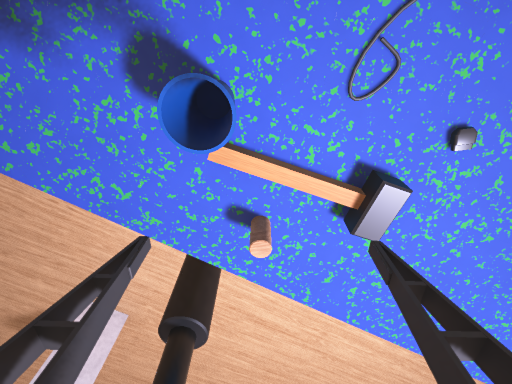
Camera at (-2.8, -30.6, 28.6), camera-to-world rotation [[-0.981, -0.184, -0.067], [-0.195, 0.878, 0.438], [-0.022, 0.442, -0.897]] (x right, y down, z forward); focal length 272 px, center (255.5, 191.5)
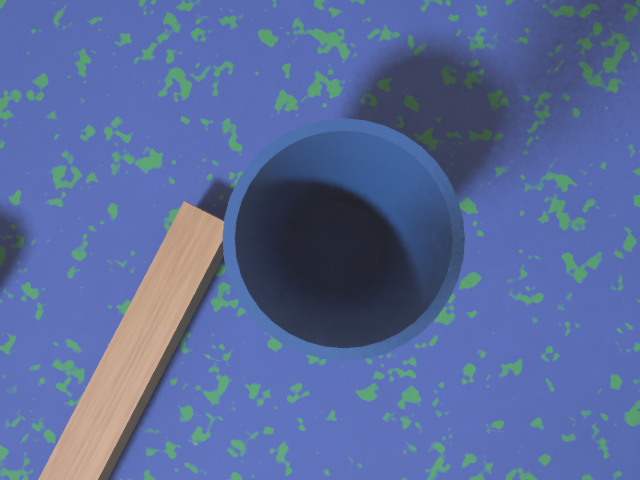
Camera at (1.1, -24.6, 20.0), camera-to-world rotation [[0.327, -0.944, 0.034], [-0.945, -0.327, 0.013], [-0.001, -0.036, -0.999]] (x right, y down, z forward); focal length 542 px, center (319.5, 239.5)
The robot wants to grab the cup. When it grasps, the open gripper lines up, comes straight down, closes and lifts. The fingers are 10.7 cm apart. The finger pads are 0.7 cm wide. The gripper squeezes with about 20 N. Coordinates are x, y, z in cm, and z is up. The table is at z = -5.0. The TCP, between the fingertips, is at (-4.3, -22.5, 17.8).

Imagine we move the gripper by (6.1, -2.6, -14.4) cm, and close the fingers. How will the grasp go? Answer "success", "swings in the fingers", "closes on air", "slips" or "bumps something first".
success

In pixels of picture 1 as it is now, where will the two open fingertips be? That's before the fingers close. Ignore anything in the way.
(142, 111) and (259, 112)

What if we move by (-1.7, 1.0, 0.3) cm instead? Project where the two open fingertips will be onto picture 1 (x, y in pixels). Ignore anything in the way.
(182, 267) and (396, 272)

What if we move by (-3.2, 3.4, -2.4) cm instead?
(213, 270) and (383, 273)

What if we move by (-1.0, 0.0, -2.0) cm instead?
(181, 222) and (373, 226)

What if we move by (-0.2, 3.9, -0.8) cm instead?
(157, 287) and (341, 291)
